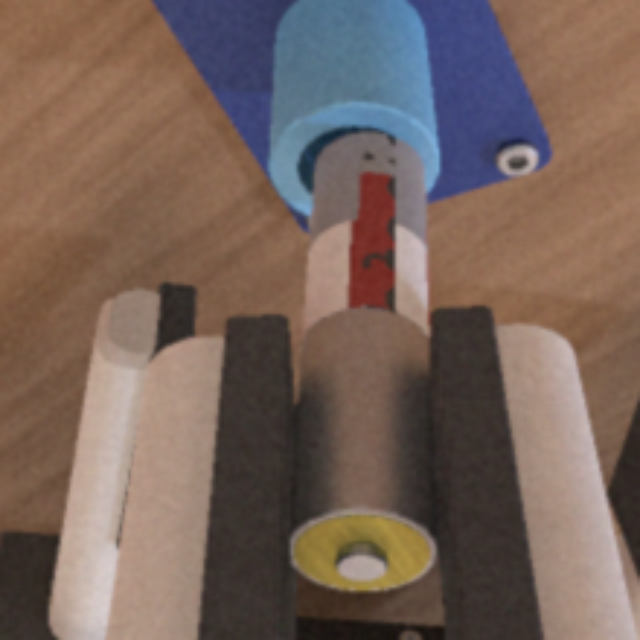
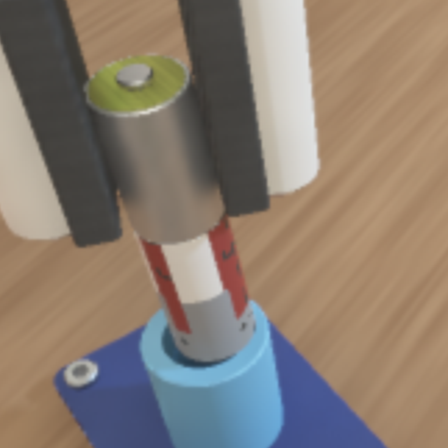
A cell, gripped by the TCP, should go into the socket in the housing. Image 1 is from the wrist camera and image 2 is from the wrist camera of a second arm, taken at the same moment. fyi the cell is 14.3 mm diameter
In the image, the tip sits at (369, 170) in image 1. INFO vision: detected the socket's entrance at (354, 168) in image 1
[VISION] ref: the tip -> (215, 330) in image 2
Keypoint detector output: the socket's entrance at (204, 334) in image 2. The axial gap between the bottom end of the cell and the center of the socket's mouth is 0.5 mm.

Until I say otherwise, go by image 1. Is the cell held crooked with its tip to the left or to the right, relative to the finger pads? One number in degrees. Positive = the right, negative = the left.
3

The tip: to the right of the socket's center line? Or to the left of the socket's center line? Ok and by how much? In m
right, 0.0020 m

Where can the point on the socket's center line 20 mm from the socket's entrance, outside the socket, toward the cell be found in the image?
(358, 293)

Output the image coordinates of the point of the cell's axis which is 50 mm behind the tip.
(362, 554)

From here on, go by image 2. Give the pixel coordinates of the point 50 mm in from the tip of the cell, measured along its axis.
(136, 81)

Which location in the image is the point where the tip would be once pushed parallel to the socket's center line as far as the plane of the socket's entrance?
(216, 332)

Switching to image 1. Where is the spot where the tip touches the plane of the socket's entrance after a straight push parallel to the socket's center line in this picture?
(369, 168)
